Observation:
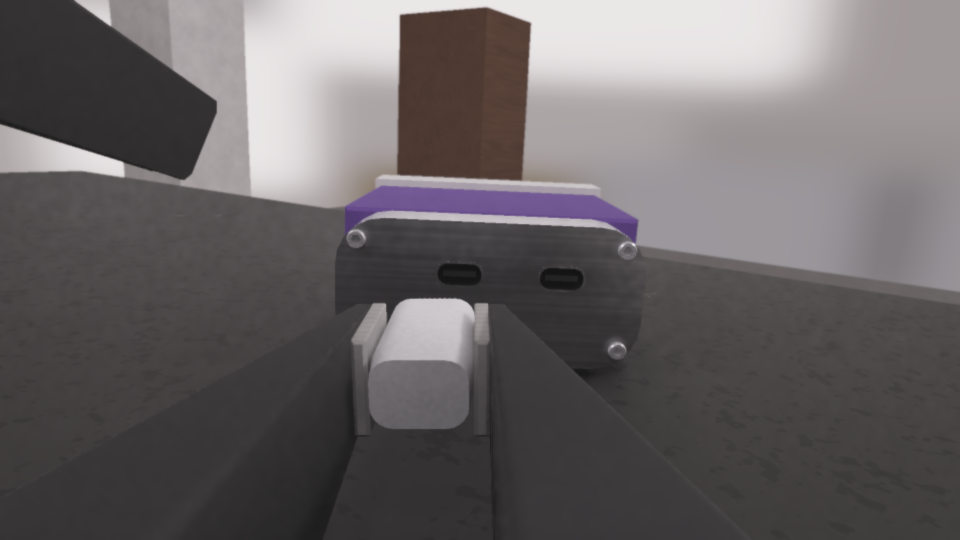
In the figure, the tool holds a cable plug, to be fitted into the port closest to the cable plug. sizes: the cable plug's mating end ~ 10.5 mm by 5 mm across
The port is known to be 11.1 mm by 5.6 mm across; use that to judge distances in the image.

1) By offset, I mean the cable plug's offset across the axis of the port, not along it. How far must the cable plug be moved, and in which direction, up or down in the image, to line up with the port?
3 mm down
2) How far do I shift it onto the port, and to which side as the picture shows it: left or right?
3 mm to the right
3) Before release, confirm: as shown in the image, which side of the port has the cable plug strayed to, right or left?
Left
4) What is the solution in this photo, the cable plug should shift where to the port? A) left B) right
B
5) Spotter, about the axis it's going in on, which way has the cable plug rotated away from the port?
Counterclockwise
